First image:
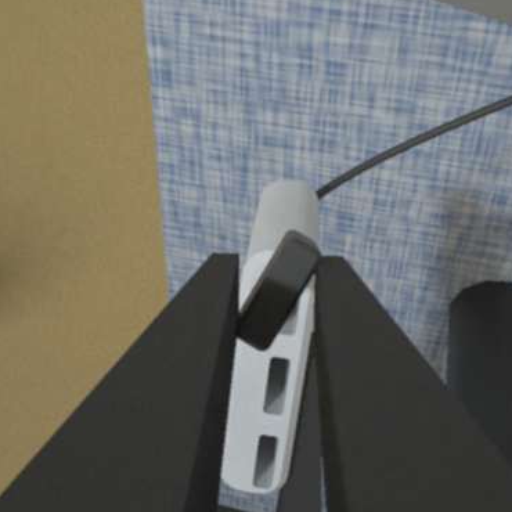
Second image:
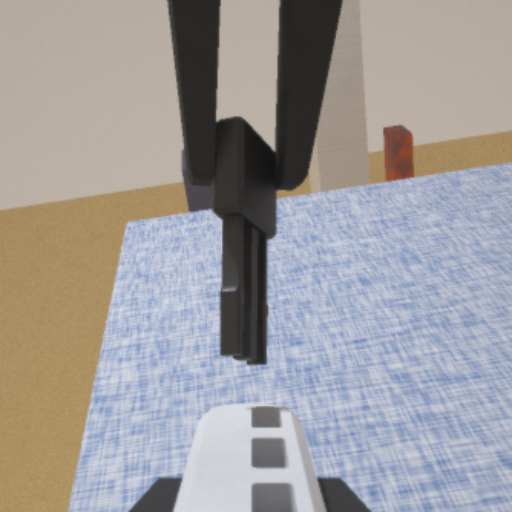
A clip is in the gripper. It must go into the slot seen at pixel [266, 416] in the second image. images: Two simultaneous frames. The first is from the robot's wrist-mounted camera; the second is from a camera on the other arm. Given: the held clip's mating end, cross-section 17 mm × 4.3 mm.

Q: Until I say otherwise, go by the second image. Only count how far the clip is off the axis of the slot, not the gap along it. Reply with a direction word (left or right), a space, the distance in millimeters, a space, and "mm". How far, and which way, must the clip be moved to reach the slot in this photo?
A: right 4.4 mm

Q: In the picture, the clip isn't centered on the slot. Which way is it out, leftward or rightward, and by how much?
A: Leftward, 4.4 mm

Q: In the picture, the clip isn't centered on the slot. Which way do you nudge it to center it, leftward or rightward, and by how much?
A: Rightward, 4.4 mm

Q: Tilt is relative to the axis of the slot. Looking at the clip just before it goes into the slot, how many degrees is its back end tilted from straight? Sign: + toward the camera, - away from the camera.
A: -18°

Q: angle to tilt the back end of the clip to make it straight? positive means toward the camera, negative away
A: +18°

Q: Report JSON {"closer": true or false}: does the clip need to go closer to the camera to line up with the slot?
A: {"closer": true}
